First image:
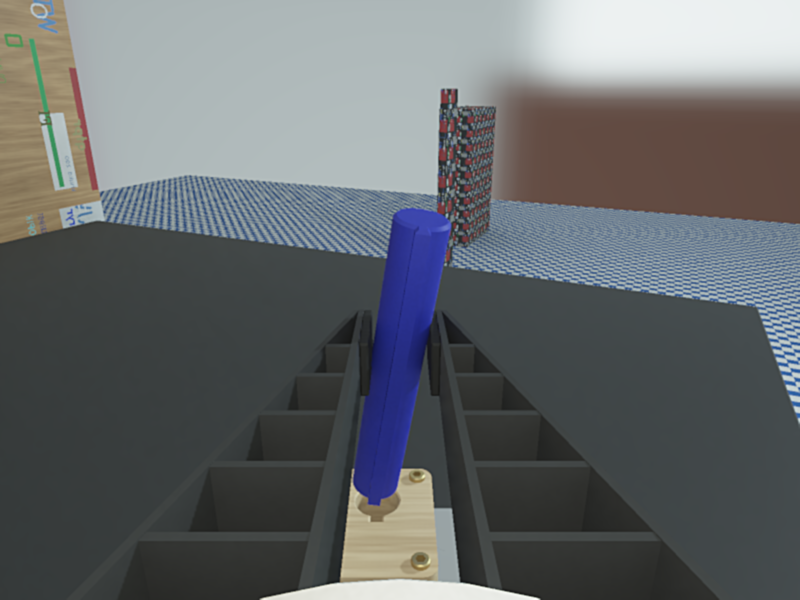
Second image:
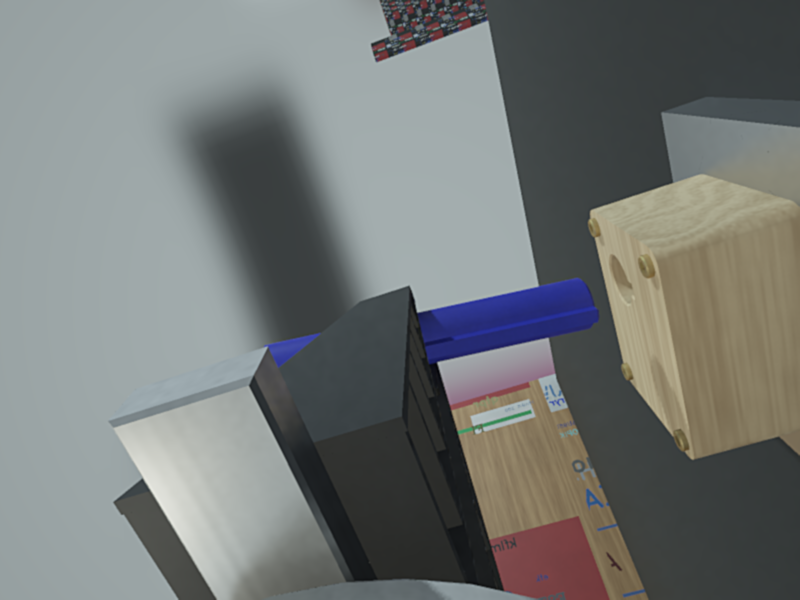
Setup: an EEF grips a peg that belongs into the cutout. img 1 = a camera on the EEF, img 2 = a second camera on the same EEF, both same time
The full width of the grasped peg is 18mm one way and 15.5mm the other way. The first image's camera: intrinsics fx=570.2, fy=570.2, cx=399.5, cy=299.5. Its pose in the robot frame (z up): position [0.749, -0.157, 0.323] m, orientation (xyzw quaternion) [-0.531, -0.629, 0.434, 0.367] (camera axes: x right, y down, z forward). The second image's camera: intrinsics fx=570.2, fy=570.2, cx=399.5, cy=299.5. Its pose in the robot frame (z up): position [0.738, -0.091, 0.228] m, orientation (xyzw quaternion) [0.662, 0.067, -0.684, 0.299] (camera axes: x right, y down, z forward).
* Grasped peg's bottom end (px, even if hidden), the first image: (374, 483)
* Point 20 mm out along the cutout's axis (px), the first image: (376, 453)
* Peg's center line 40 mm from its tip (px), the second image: (455, 331)
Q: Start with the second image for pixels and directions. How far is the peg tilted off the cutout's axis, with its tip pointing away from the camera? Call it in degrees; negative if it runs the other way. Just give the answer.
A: 10
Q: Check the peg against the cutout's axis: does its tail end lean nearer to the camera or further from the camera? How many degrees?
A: Nearer, 10°
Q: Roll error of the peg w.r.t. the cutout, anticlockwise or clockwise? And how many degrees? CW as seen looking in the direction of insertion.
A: 0°
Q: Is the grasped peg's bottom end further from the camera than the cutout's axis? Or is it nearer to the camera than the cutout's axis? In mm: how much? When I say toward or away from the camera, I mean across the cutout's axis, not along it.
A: Nearer, 7 mm
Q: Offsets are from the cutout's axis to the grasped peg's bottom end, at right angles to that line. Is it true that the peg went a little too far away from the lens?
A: No
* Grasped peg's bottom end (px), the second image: (585, 303)
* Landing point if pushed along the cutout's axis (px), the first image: (375, 514)
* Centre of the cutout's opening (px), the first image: (377, 499)
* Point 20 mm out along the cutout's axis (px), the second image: (556, 299)
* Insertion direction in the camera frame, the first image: [0.00, 0.93, 0.35]
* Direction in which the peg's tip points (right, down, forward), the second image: [0.98, -0.21, 0.05]
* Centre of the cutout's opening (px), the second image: (619, 280)
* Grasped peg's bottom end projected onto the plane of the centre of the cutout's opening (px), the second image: (629, 289)
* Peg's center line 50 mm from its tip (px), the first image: (396, 361)
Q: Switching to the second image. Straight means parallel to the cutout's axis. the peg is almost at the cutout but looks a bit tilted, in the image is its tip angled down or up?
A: its tip is angled down.
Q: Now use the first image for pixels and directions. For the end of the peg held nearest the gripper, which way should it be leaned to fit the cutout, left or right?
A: left
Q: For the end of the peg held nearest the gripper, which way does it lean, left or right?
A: right
